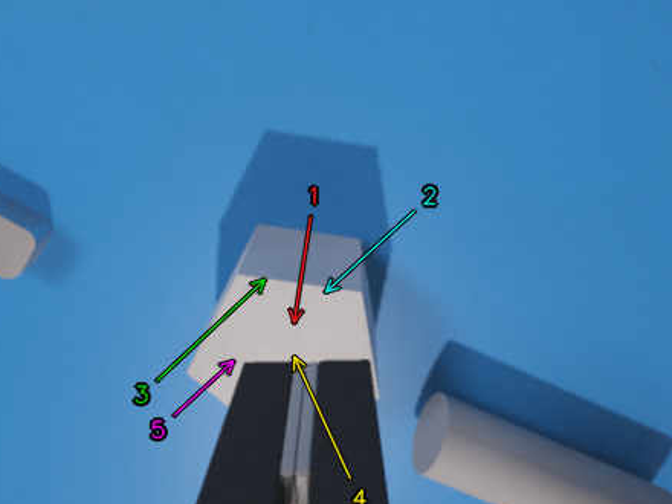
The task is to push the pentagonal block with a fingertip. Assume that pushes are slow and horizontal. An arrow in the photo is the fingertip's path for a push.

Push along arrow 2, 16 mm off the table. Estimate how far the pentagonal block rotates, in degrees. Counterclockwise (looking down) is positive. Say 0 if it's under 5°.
0
